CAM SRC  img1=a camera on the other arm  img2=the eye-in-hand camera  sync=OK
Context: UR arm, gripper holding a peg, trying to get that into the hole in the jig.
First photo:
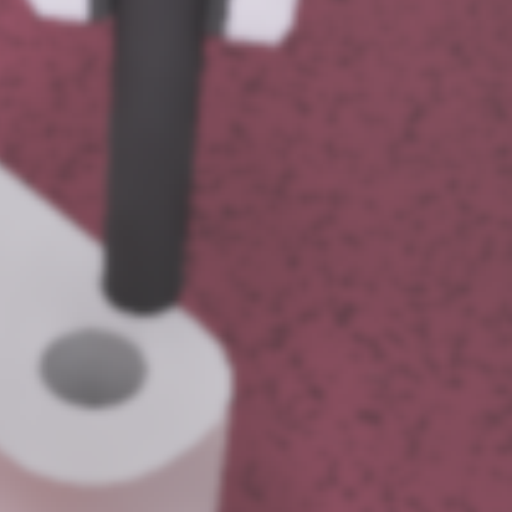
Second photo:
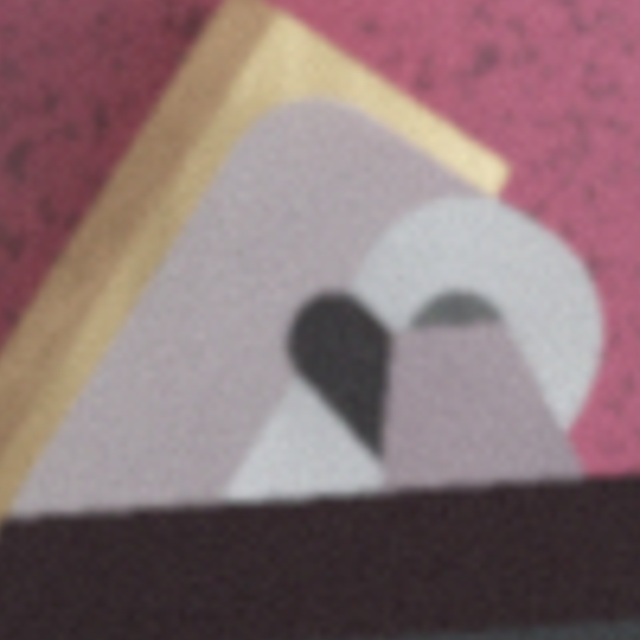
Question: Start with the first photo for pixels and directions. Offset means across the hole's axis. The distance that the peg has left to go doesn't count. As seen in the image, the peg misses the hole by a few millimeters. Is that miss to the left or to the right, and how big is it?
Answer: To the right, 3.6 mm
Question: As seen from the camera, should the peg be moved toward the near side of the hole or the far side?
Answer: near
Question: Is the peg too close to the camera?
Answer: No.
